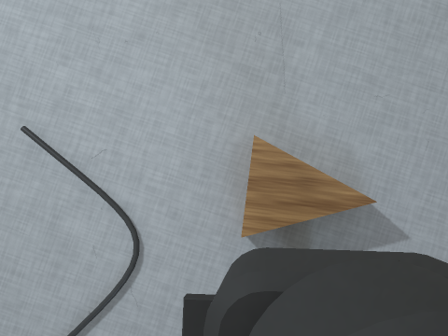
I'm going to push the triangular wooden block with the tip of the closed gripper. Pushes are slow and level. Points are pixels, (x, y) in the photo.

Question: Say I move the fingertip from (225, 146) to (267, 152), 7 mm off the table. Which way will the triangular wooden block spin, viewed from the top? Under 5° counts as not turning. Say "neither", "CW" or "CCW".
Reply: CW
